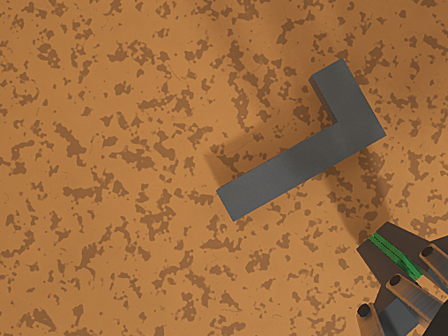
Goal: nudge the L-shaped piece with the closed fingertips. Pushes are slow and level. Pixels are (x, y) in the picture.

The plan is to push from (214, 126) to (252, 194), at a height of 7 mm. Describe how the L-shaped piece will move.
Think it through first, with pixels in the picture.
In the picture, it goes mostly down.
The center of mass is at (308, 145).
The push's line passes left of the center of mass.
Pushing down, left of the center of mass, turns it counterclockwise.
Answer: It slides, and turns counterclockwise by about 15° (seen from above).
